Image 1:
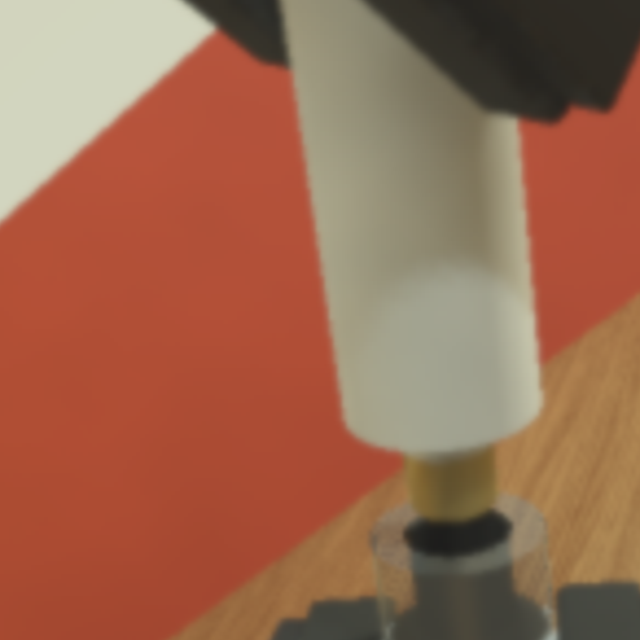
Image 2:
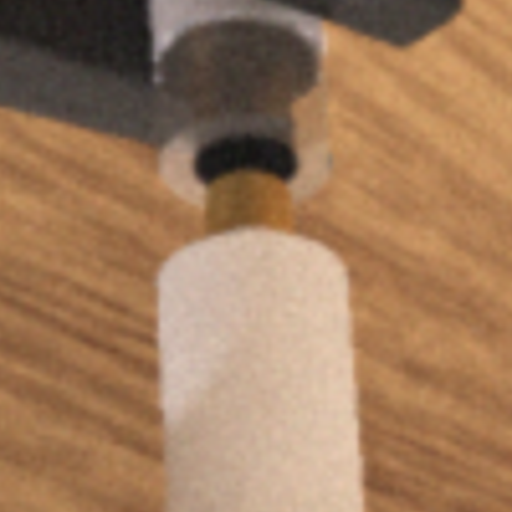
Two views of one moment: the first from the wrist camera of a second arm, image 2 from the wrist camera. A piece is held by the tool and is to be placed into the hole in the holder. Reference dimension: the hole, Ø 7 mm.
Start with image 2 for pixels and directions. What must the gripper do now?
It's lined up and straight, so slide it straight in.
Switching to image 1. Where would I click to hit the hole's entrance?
(457, 530)
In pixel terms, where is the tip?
(454, 500)
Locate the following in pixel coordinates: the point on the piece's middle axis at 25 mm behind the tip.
(410, 130)
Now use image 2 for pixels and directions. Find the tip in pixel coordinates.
(247, 195)
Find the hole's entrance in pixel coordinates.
(245, 165)
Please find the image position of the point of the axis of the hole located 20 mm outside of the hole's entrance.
(260, 425)
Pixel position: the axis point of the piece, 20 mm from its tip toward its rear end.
(262, 458)
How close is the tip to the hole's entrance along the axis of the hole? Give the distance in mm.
2.4 mm
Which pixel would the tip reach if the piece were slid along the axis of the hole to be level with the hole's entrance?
(245, 165)
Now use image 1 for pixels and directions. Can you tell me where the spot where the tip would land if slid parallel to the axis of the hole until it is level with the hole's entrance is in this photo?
(457, 530)
